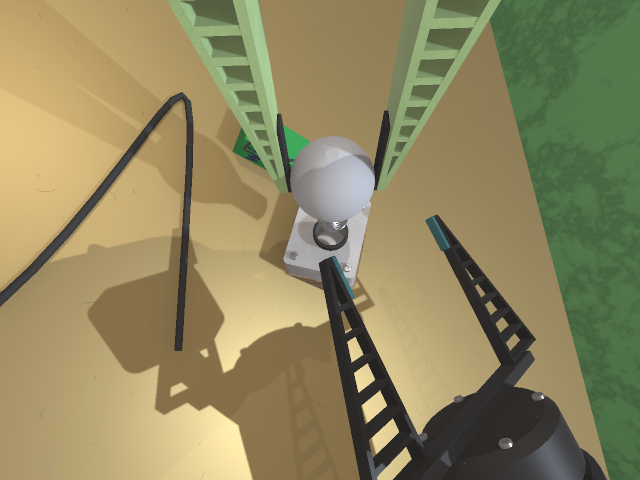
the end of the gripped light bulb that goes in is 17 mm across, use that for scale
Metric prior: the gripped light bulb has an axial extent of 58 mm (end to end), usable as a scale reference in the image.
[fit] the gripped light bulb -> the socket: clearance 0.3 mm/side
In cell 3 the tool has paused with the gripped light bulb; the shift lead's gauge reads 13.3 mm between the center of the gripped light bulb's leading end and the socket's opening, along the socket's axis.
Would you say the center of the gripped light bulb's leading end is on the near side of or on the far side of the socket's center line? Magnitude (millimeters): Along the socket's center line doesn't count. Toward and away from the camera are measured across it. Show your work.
Leading end at x=332, y=219, socket at x=330, y=231
Gap along the axis ≈ 13.3 mm
Pushed straight in, it lands at x=332, y=229
Its miss has a component of 2.4 px to the far side
Scale that way ≈ 1.55 px/mm
Offset = 2.4 / 1.55 = 1.5 mm
So: 1.5 mm to the far side
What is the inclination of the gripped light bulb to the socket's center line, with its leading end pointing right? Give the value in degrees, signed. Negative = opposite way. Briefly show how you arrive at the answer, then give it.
Leading end at x=332, y=219
50 mm back along its center line: x=332, y=166
If it were straight, that would be at x=333, y=167
The difference has a component of 1.6 px left
At about 2.35 px/mm, that's 1.6 / 2.35 = 0.7 mm
Its back end leans asin(0.7 / 50) = 1° that way, so its leading end points right
So: +1
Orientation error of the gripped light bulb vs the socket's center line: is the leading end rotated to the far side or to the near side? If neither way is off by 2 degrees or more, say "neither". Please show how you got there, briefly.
Leading end at x=332, y=219
50 mm back along its center line: x=332, y=166
If it were straight, that would be at x=333, y=167
The difference has a component of 1.1 px to the far side
At about 1.98 px/mm, that's 1.1 / 1.98 = 0.6 mm
Its back end leans asin(0.6 / 50) = 1° that way, so its leading end points to the near side
So: neither
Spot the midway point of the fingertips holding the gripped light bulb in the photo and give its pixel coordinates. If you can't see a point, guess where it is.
x=332, y=184
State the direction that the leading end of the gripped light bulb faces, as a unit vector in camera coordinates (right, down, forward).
[0.04, 0.40, 0.92]
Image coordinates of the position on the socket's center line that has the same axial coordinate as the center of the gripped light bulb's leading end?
x=330, y=221
